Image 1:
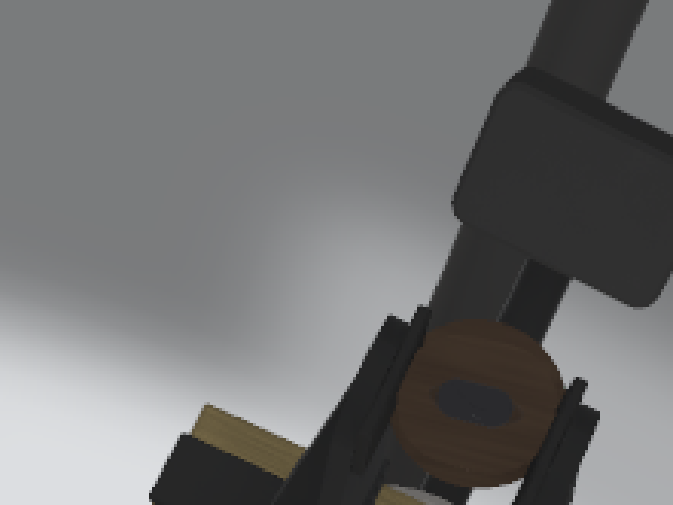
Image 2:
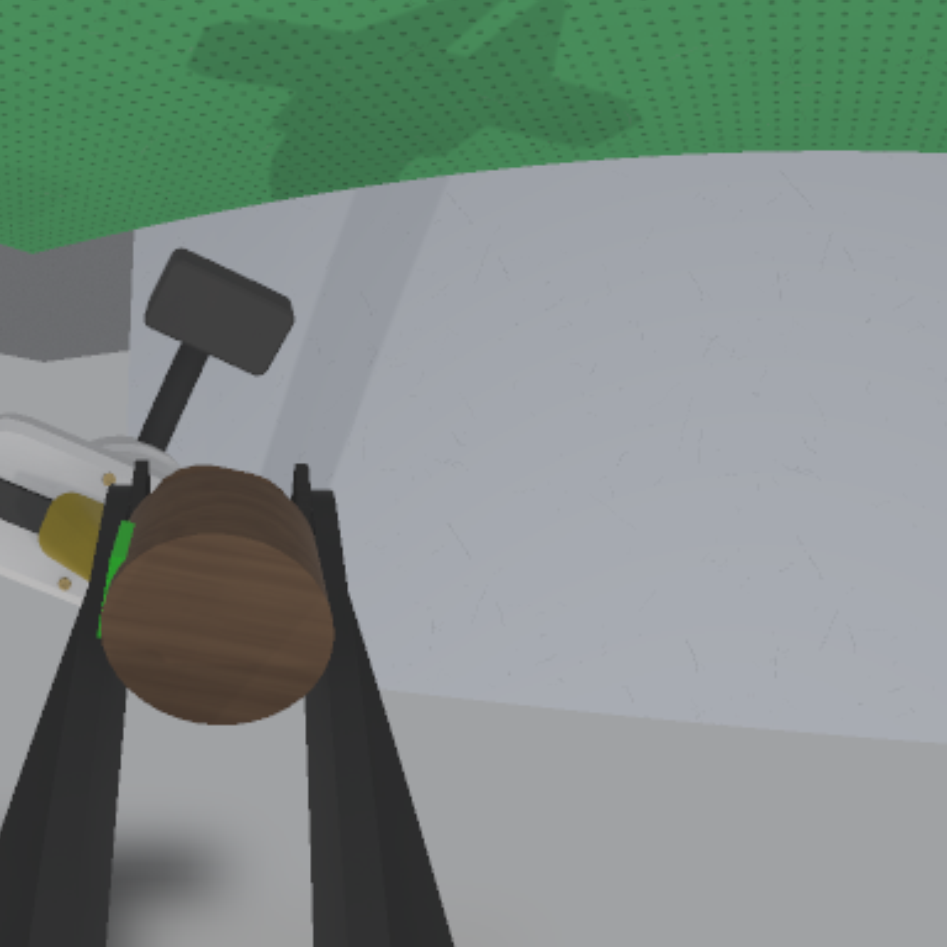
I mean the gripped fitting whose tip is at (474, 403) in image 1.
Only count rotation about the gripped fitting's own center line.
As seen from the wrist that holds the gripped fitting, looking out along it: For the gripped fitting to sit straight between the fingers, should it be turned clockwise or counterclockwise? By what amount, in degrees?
Counterclockwise, 11°

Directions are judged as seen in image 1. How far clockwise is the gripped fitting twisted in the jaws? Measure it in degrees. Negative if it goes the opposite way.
-11

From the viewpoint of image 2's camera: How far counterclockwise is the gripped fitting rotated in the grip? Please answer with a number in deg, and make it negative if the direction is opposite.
-11

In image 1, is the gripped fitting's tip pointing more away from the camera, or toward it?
Toward

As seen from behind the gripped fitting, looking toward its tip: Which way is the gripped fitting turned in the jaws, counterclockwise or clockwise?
Clockwise
